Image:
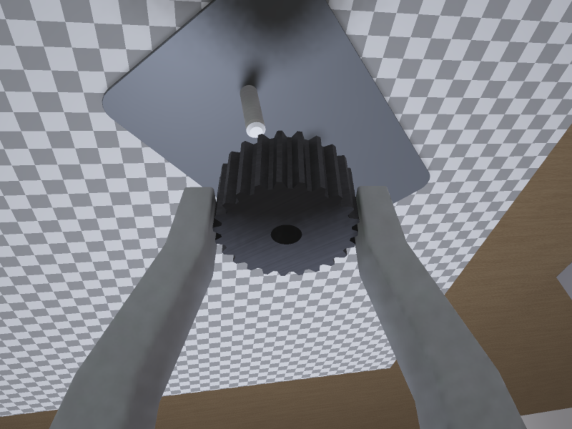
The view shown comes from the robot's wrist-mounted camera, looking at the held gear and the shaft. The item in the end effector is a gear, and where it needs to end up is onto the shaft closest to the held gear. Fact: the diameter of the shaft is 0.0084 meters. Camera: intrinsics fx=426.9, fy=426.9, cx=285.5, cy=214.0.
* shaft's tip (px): [256, 132]
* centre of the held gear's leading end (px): [285, 183]
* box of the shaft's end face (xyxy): [249, 126, 262, 137]
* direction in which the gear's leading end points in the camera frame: [-0.01, -0.74, 0.67]
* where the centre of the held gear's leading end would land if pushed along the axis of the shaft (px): [267, 107]
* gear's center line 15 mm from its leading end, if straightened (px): [293, 216]
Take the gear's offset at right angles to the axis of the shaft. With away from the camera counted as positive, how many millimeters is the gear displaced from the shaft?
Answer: -11.1 mm
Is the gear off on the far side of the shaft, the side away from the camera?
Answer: No
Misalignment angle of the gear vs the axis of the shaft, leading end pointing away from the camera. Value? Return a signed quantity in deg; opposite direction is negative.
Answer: 2
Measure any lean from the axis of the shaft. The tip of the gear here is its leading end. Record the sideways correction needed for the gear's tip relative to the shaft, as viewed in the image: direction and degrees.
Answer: Left, 9°
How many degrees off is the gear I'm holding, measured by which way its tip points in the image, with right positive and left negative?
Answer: 9°
